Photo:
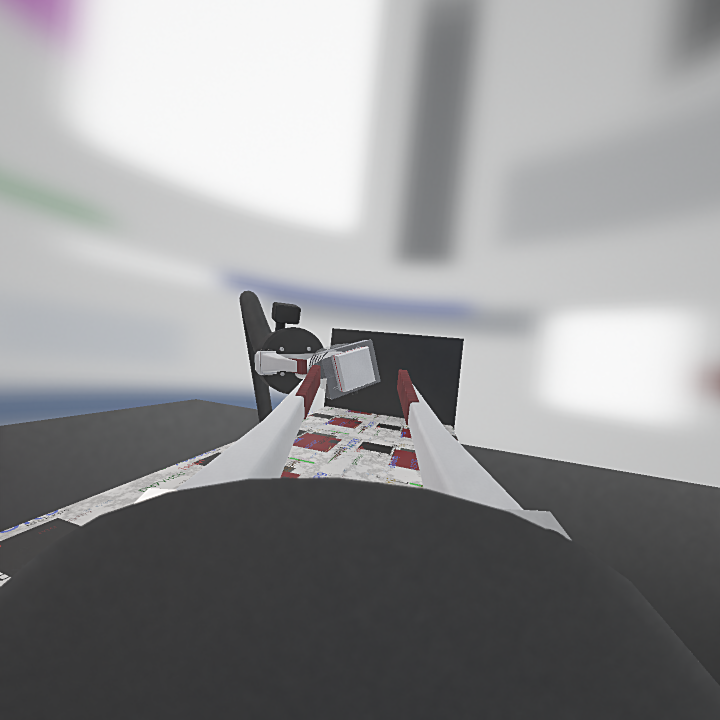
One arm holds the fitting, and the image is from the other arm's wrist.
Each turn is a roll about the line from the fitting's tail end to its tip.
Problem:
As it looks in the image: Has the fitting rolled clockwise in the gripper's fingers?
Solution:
No
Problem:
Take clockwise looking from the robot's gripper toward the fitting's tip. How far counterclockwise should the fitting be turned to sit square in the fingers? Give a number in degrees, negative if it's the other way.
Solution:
+13
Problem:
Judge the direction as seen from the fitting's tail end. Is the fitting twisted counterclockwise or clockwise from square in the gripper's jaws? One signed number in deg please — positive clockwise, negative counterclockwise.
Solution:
+13
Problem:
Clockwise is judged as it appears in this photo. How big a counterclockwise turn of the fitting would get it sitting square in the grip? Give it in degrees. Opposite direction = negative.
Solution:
-13
